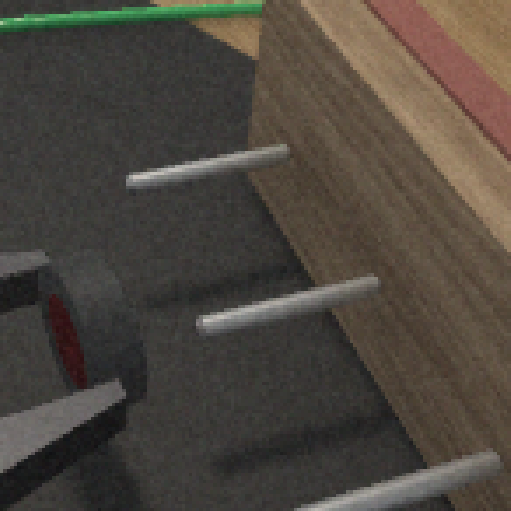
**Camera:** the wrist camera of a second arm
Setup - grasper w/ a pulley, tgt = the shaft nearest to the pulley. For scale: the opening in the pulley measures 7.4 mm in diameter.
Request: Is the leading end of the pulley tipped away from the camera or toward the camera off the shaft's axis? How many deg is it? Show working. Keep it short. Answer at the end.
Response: If it were straight, the pulley would be seen about 79° from end-on
It's seen about 74° from end-on
Its tail end leans 79 - 74 = 5° toward the camera, so its leading end points away from the camera
Answer: away, 5°

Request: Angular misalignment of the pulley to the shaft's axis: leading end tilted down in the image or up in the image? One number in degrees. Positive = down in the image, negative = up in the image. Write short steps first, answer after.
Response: Leading end at (115, 325)
10 mm back along its center line: (78, 337)
If it were straight, that would be at (77, 334)
The difference has a component of 3.4 px down in the image
At about 3.97 px/mm, that's 3.4 / 3.97 = 0.9 mm
Its tail end leans asin(0.9 / 10) = 5° that way, so its leading end points up in the image
Answer: -5

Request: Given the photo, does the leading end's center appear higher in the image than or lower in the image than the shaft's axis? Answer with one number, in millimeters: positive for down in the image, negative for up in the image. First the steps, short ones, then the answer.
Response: Leading end at (115, 325), shaft at (196, 329)
Gap along the axis ≈ 21.6 mm
Pushed straight on, it lands at (194, 306)
Its miss has a component of 23.0 px up in the image
Scale that way ≈ 3.82 px/mm
Offset = 23.0 / 3.82 = 6.0 mm
Answer: -6.0

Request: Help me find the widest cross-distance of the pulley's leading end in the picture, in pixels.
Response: 160 px

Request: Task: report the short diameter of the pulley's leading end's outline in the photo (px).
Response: 44 px

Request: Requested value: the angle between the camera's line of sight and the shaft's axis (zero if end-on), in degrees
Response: 74°

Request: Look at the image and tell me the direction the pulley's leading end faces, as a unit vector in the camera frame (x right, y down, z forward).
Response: [0.90, -0.28, 0.35]

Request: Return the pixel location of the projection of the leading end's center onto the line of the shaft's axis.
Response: (118, 349)
